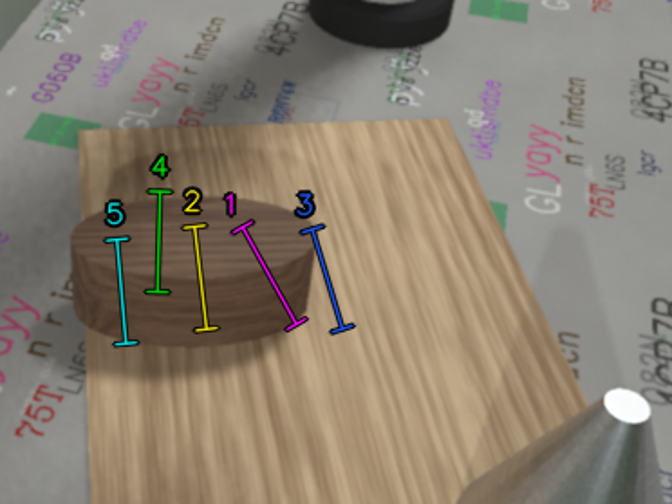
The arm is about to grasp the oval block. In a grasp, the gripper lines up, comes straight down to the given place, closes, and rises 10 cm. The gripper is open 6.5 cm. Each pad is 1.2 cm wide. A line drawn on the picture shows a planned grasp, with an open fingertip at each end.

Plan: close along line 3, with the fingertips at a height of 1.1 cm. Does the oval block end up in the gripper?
No
